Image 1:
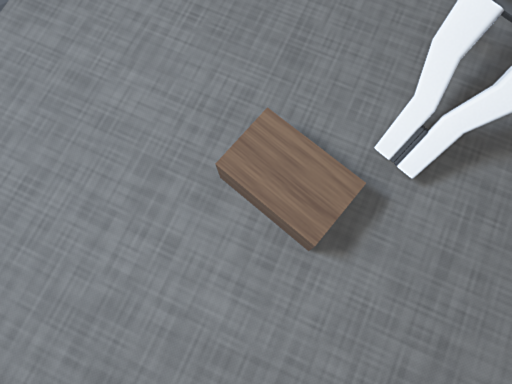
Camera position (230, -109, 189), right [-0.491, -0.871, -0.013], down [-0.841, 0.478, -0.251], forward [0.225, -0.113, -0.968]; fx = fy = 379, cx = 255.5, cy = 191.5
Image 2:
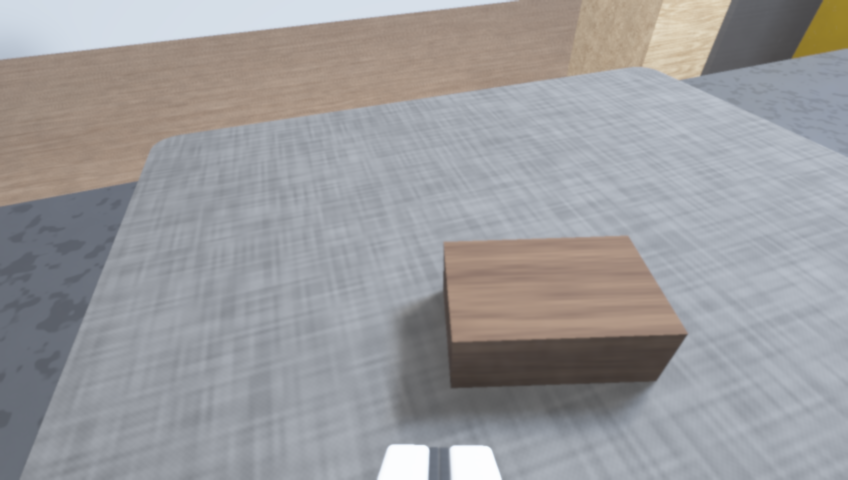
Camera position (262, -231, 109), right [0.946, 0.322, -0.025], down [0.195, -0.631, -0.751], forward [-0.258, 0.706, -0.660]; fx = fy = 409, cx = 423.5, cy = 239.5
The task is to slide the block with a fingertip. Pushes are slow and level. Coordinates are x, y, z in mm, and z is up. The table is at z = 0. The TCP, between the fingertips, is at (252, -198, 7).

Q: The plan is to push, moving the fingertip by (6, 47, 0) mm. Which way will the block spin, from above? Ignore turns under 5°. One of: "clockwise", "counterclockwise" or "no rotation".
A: clockwise

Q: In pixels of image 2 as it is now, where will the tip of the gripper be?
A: (502, 322)
